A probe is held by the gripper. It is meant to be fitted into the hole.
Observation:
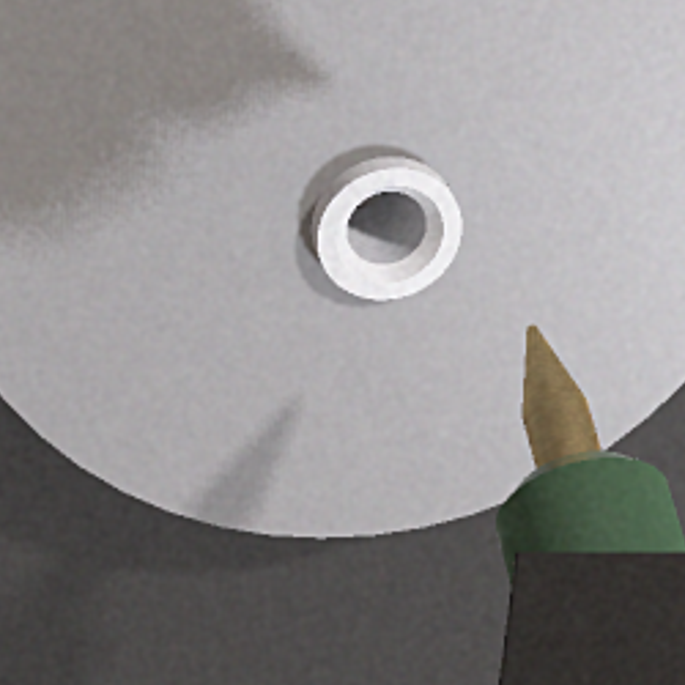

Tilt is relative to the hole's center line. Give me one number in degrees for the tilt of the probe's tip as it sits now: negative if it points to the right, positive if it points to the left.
-11°

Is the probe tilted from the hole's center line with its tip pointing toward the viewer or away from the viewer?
toward

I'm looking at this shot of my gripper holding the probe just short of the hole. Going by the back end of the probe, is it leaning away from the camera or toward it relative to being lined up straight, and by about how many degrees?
Away from the camera, 17°
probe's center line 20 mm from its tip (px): (588, 529)

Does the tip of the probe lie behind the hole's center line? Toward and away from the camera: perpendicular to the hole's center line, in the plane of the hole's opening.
yes

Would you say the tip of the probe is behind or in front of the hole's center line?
behind
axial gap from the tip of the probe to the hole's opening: 17.8 mm
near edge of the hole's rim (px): (372, 203)
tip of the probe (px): (531, 327)
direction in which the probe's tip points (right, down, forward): [-0.27, -0.89, 0.38]
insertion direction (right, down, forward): [-0.37, -0.67, 0.64]
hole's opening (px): (390, 235)
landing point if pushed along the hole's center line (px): (470, 219)
